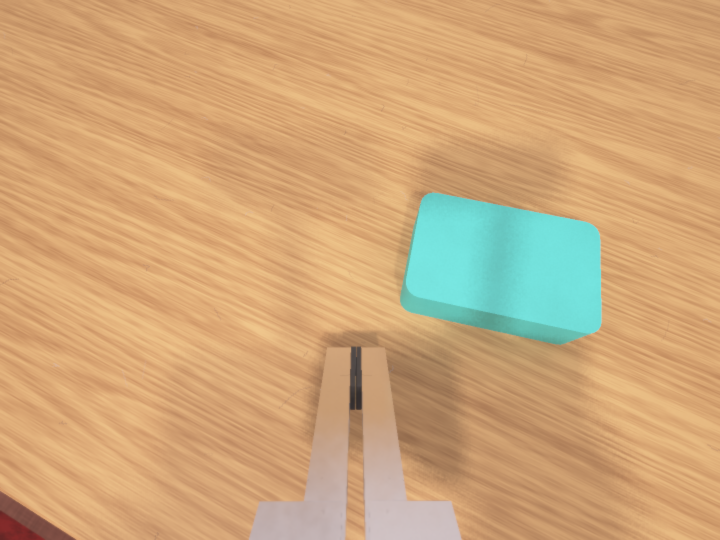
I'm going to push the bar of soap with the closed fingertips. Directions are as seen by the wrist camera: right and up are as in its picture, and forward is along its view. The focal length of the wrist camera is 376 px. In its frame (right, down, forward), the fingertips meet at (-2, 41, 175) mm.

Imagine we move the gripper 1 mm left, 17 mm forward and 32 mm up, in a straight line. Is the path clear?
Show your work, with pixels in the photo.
Path of the gripper's tip: (356, 357) to (354, 287)
Height above the table: 15 mm to 12 mm
Nothing is in the way.
Answer: Yes
